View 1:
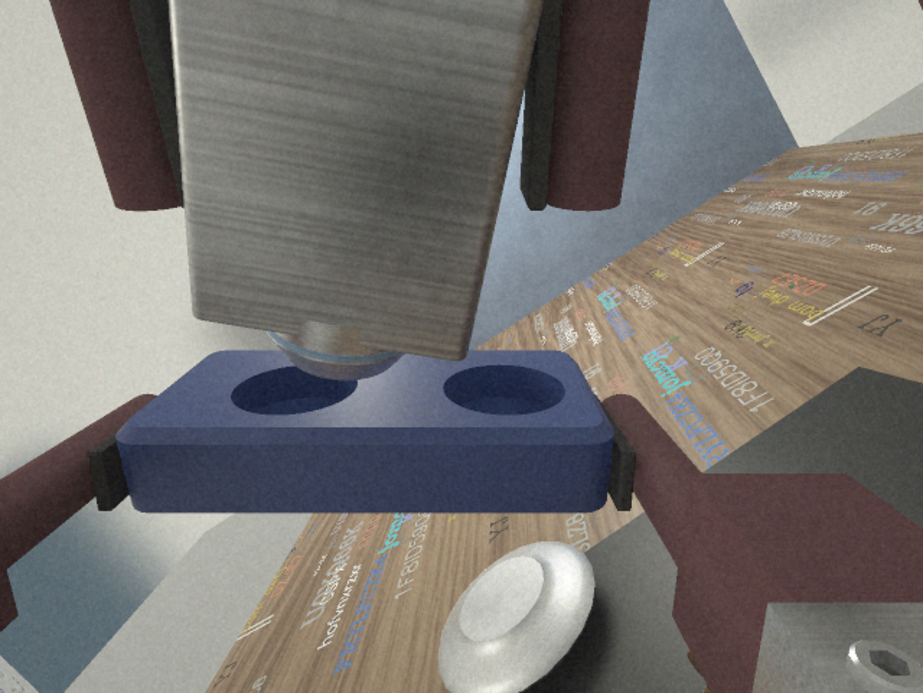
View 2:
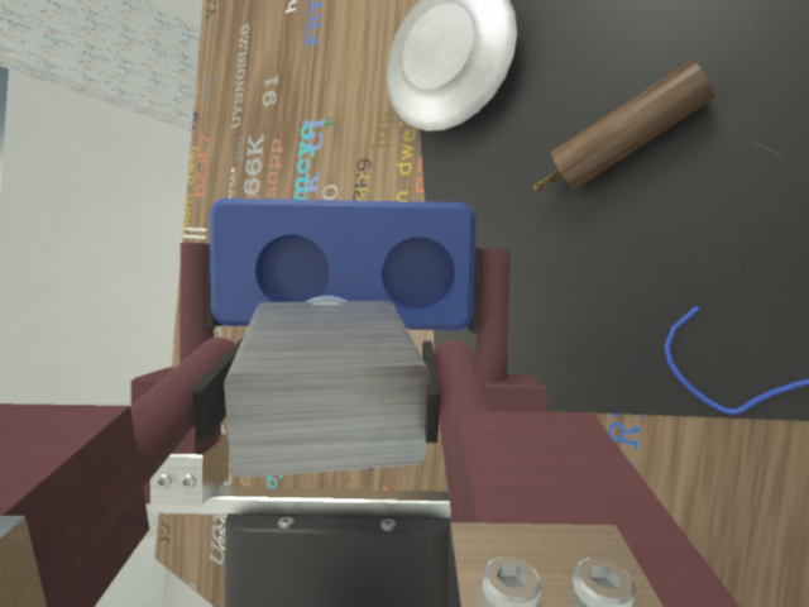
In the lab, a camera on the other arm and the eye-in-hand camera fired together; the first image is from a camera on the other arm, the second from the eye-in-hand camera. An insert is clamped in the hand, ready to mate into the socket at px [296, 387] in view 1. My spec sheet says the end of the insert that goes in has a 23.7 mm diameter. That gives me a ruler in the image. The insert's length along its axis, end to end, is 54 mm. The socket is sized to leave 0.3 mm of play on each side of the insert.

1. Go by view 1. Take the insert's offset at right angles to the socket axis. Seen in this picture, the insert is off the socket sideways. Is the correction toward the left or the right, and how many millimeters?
Toward the left, 8.5 mm
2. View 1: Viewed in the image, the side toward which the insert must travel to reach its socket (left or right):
Left
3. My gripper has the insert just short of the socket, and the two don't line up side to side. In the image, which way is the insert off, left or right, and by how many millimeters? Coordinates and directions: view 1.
Right, 8.5 mm
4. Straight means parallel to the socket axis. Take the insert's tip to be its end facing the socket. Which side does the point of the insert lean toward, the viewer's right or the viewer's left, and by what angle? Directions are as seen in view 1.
The viewer's left, 7°
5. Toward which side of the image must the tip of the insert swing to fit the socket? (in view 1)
Right
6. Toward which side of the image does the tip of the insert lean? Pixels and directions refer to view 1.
Left
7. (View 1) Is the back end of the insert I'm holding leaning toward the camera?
Yes.
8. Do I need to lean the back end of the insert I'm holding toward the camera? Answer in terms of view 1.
No.
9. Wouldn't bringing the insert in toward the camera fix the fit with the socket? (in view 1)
No
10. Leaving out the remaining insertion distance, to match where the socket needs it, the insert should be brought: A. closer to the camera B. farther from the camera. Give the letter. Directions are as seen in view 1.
B
